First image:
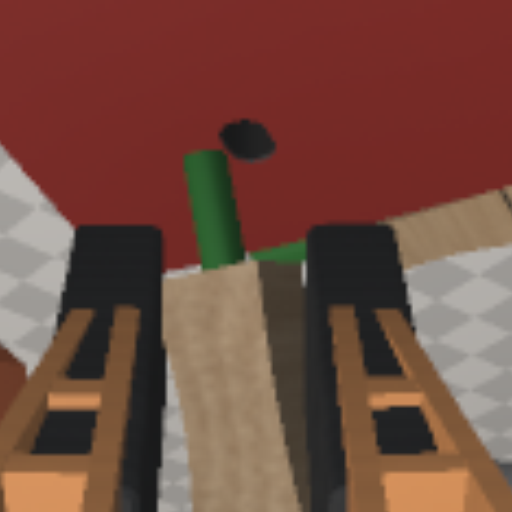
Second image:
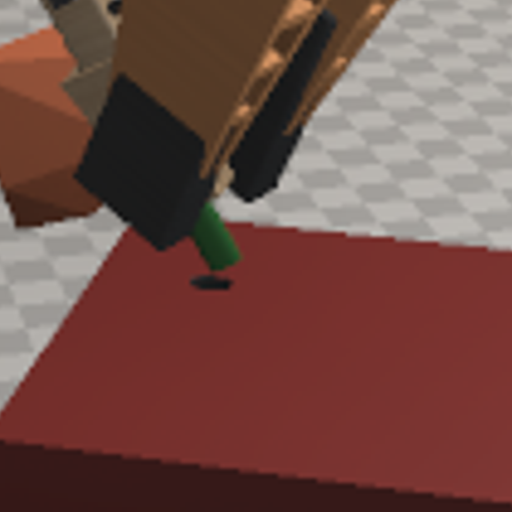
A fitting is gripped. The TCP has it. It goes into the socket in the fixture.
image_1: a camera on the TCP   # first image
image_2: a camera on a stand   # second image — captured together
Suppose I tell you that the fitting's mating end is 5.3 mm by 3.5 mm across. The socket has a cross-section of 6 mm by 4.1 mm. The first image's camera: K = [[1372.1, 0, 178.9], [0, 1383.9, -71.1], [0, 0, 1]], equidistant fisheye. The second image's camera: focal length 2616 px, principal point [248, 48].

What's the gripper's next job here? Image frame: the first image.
Swing the fitting's rear end 10° to the left and 28° toward the viewer, pivoting on its tip. Shift the fitting 4 mm to the right. Then slide it straight in.
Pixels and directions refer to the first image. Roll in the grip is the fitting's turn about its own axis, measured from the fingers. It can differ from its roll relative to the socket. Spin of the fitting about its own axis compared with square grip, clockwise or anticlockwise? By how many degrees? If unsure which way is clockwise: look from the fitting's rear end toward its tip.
Hard to tell from this view: probably between 5° anticlockwise and 34° anticlockwise. I'd look again from closer, or from another side.
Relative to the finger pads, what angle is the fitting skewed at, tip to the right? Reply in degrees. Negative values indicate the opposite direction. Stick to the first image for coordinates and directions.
-10
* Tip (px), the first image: [204, 154]
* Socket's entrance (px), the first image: [247, 141]
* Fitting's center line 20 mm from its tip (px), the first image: [243, 370]
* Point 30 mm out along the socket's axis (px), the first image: [250, 436]
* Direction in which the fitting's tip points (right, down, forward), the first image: [-0.17, -0.93, 0.33]
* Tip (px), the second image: [226, 264]
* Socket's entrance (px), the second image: [211, 282]
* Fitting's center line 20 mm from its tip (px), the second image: [160, 148]
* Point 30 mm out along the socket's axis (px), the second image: [210, 91]
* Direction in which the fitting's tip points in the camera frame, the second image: [0.47, 0.86, 0.19]
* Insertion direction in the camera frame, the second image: [0.00, 0.93, 0.36]
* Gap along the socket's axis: 1 mm
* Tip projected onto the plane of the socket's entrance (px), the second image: [226, 273]
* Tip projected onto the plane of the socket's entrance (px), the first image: [204, 142]
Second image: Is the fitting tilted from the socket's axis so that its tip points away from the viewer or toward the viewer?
Toward
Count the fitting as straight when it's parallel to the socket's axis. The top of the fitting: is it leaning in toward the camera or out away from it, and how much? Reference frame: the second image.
Out away from the camera, 9 degrees
